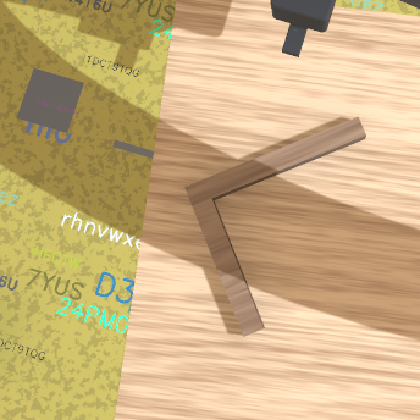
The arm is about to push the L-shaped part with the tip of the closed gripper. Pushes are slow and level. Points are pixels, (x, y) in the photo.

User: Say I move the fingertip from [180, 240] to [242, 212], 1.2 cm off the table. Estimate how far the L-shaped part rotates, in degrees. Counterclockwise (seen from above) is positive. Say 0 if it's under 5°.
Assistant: 0

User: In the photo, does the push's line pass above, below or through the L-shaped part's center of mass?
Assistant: Through it

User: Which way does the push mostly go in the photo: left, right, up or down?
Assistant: right
